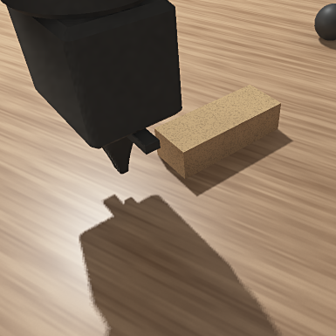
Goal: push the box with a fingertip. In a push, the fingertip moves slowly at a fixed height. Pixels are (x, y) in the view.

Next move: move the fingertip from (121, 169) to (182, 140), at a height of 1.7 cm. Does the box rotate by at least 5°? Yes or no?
No
